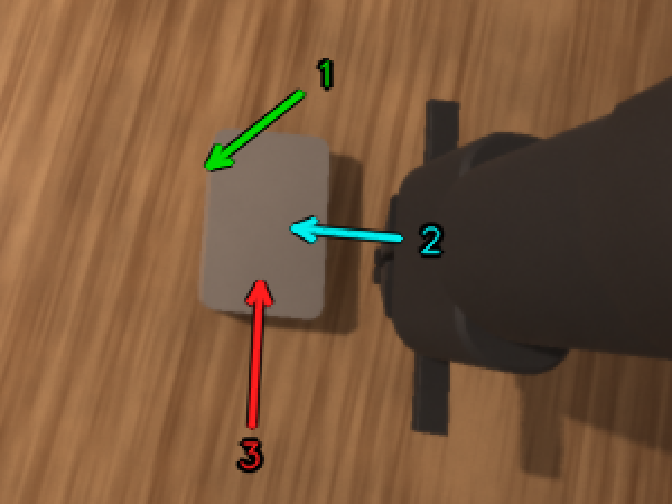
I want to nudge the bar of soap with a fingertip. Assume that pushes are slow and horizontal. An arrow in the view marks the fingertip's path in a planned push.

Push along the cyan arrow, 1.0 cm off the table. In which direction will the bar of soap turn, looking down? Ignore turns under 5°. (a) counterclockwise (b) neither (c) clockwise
b
